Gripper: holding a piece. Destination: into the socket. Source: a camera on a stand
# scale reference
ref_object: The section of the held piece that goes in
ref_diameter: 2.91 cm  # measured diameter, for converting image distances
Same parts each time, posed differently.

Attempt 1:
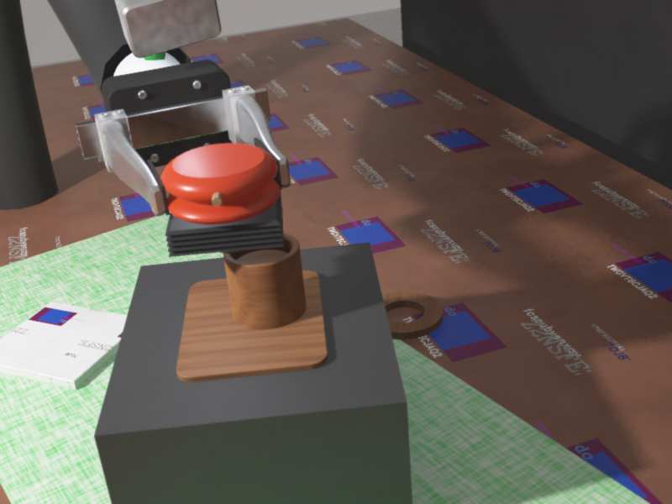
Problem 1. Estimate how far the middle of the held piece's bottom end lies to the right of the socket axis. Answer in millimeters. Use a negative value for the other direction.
-16

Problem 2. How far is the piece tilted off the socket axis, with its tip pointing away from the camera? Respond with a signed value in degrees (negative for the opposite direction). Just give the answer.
0
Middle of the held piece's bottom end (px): (230, 246)

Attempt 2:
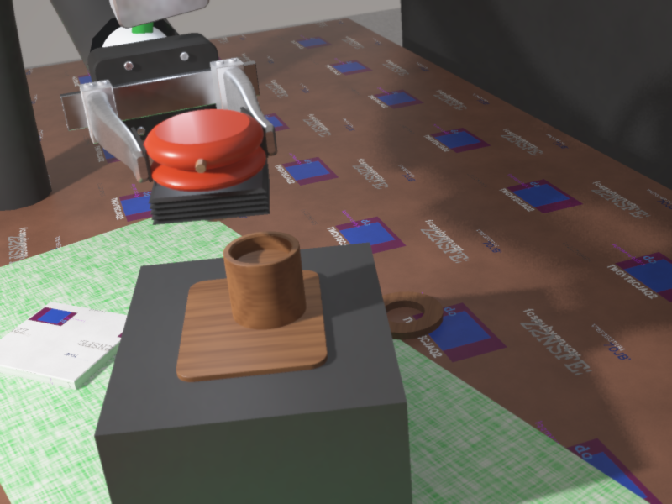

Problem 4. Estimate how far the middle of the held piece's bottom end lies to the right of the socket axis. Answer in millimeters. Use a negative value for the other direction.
-21

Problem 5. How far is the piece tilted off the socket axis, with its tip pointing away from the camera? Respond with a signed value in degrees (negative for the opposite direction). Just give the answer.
2
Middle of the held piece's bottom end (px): (216, 214)

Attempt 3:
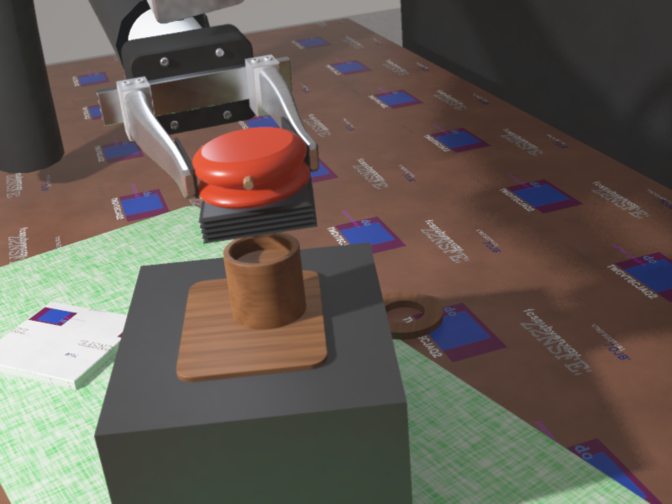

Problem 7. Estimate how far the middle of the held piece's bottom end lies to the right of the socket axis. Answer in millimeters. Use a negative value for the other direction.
3

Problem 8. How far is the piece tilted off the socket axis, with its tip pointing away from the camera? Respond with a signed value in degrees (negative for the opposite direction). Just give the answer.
0
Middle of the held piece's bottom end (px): (263, 230)

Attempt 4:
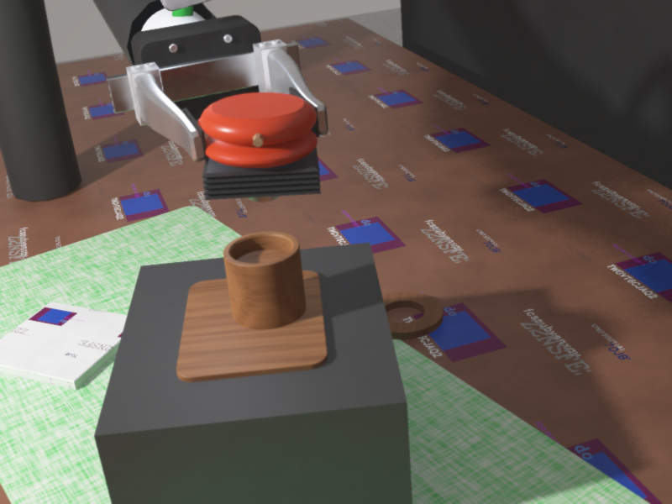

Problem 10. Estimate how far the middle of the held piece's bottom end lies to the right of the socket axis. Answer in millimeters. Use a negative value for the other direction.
5

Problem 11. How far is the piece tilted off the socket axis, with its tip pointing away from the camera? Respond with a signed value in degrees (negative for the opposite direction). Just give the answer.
-1
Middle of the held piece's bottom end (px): (264, 196)

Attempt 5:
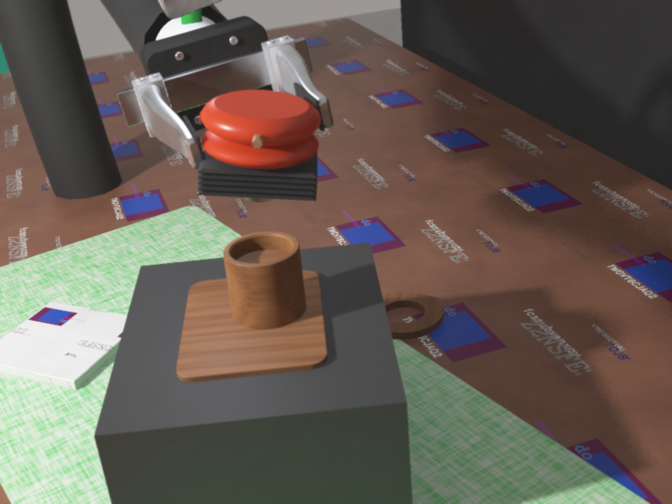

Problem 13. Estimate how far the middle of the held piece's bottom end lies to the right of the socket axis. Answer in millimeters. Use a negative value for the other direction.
2
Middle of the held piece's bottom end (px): (259, 196)

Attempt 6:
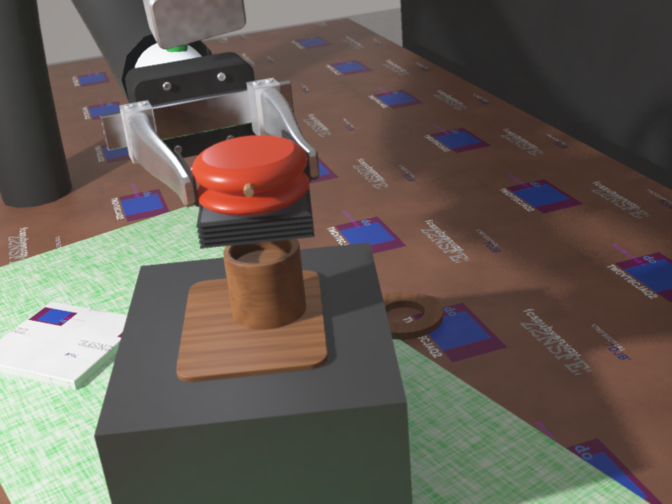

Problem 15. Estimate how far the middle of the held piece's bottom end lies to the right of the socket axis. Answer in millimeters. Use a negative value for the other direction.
0

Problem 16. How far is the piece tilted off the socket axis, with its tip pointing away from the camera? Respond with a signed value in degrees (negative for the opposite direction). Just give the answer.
0
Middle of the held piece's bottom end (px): (259, 238)

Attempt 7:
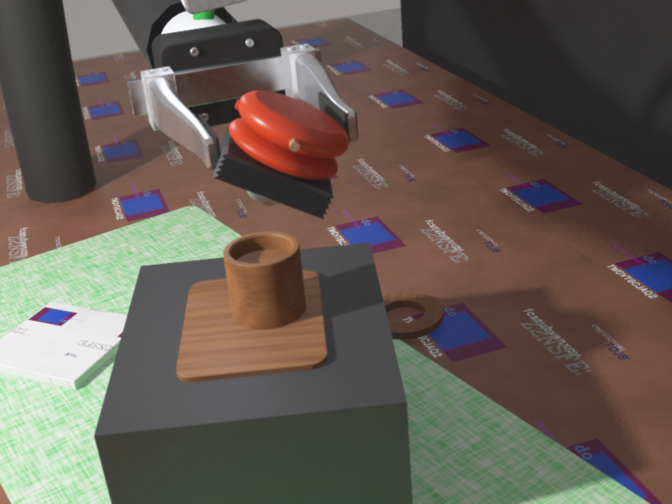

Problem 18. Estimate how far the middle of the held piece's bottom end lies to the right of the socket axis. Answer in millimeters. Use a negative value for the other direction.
4

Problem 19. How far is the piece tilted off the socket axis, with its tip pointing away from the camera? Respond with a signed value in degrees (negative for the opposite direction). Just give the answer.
-1
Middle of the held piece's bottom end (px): (262, 198)

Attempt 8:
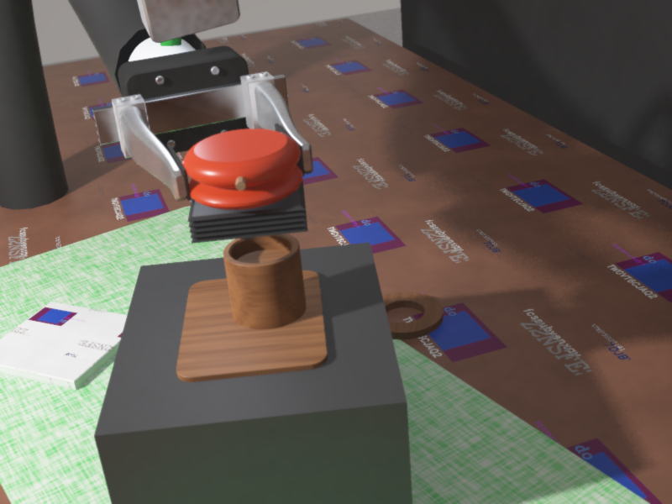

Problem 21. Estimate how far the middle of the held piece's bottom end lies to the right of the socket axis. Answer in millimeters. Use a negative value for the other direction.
-3

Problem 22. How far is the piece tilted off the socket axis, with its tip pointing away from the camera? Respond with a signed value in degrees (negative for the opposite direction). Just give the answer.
0
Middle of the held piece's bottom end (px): (252, 233)
